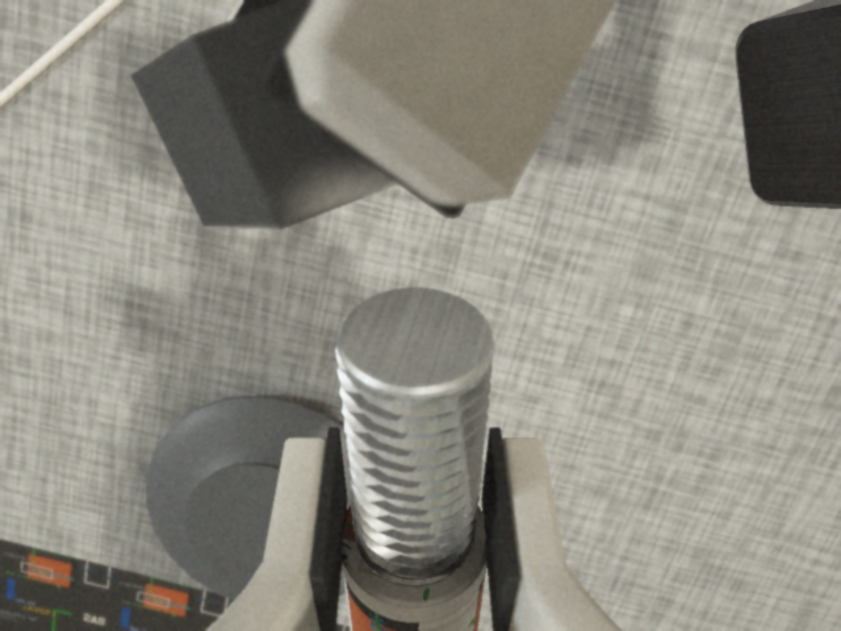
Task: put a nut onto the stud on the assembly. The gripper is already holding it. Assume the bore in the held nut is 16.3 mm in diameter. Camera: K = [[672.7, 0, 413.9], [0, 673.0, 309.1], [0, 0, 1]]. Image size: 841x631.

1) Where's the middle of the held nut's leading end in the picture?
(361, 169)

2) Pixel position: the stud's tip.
(415, 333)

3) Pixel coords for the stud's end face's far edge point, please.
(412, 287)

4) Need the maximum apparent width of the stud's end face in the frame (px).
149

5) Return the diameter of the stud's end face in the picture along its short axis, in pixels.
100

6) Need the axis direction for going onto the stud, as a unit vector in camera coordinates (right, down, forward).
[0.00, 0.76, 0.64]

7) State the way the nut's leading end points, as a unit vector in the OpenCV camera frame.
[0.33, 0.87, 0.36]

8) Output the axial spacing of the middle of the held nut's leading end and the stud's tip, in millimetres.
15.1

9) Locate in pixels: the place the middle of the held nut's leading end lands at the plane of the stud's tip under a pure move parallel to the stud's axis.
(368, 300)

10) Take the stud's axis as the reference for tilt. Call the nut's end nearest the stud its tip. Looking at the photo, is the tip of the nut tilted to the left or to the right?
To the right.

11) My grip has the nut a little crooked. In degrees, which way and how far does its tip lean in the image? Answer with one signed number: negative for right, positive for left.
-19°

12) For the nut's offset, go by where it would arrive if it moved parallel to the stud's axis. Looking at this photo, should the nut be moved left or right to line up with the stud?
It should be moved right.

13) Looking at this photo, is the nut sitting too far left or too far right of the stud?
It's sitting too far left.

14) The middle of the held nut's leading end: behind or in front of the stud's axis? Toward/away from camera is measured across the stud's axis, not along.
behind

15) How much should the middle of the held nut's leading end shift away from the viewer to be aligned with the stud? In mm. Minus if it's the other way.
-5.2

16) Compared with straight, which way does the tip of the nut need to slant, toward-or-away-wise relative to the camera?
Away from the camera

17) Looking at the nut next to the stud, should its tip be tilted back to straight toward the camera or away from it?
Its tip should be tilted back away from the camera.
